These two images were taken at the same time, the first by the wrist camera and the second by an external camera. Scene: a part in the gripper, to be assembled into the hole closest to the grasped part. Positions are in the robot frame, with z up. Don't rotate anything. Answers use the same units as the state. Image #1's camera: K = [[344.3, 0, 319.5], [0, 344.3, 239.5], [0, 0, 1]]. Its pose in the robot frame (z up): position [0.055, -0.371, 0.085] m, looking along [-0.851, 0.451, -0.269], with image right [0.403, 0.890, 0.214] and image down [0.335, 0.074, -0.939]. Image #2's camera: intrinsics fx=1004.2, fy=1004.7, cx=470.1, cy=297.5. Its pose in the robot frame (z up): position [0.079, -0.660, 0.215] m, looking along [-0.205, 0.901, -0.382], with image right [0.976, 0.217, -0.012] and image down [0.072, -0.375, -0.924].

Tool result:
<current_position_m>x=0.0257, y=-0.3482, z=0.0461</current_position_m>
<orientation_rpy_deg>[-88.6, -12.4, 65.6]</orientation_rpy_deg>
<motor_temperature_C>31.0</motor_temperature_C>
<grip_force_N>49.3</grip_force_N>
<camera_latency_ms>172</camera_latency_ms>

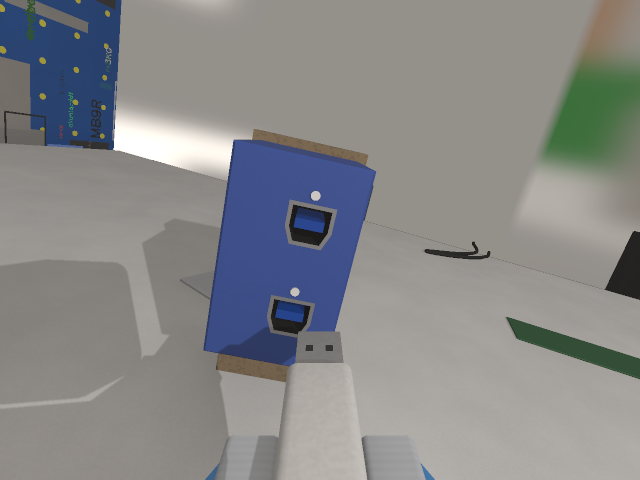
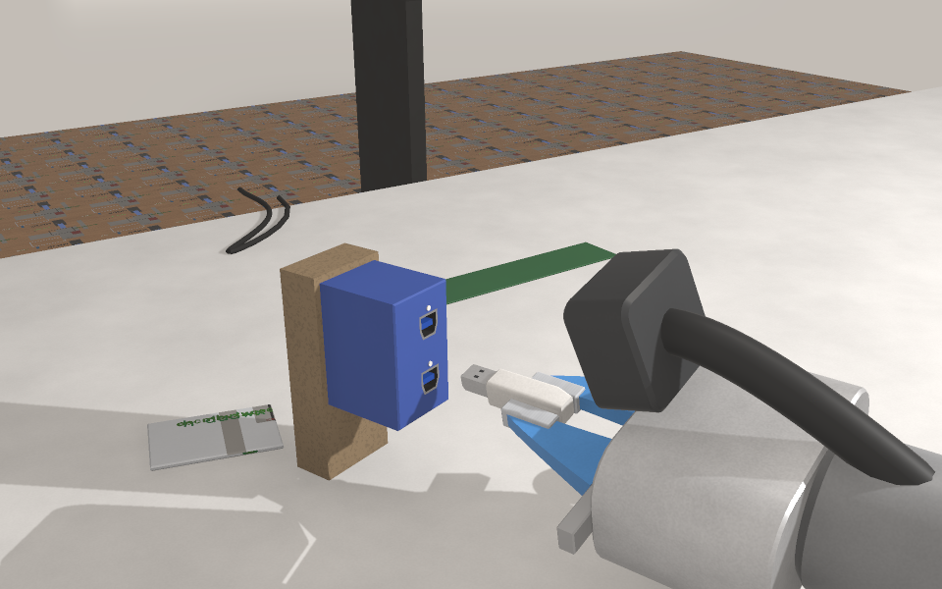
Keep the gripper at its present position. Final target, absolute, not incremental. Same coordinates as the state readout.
x=0.0257, y=-0.3482, z=0.0461
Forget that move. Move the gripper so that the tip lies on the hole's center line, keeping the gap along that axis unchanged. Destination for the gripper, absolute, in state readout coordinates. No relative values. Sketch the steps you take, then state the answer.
Now at x=0.0257, y=-0.3482, z=0.0461
Move by x=-0.0027, y=-0.0061, z=-0.0017
x: 0.0257 - 0.0027 = 0.0230
y: -0.3482 - 0.0061 = -0.3543
z: 0.0461 - 0.0017 = 0.0444
Answer: x=0.0230, y=-0.3543, z=0.0444
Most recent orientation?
[-88.6, -12.4, 65.6]
